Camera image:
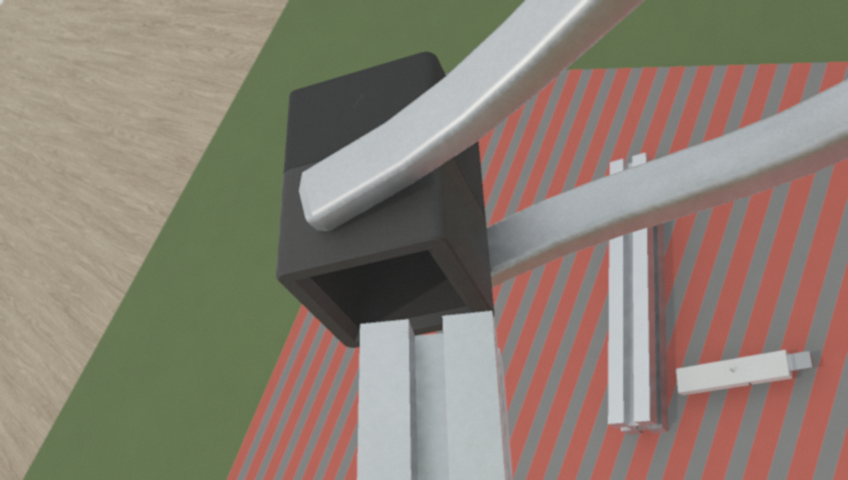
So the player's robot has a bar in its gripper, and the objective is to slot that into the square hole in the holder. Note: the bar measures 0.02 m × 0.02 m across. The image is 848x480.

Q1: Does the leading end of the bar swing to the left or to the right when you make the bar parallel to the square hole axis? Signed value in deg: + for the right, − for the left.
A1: -1
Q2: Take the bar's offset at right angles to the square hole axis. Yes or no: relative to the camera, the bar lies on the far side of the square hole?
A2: No
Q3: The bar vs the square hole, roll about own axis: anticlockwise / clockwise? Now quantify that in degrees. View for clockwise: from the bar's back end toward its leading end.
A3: Clockwise, 11°
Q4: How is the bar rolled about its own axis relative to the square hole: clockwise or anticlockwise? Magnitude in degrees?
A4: Clockwise, 11°
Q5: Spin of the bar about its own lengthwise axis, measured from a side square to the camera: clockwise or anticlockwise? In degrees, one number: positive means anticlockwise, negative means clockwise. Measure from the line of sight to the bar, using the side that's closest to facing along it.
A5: +8
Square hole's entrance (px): (390, 299)
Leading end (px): (435, 346)
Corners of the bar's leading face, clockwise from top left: (360, 324), (491, 311), (503, 367), (386, 377)
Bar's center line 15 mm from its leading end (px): (438, 437)
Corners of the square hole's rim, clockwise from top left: (307, 283), (426, 255), (467, 314), (359, 336)
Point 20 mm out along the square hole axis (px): (391, 411)
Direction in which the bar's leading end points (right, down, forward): [-0.03, -0.83, 0.55]
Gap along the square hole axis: 10.3 mm
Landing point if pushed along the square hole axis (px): (433, 291)
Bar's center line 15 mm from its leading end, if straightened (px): (439, 437)
